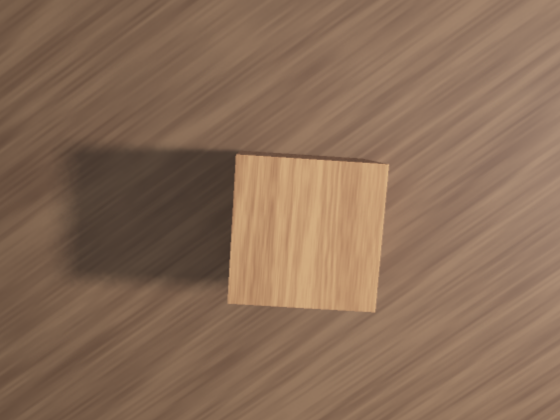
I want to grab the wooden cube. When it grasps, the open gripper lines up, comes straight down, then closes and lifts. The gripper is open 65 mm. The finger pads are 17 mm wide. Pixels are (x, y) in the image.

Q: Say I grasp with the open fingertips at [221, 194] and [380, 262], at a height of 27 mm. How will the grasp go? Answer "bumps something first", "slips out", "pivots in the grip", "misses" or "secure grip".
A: secure grip
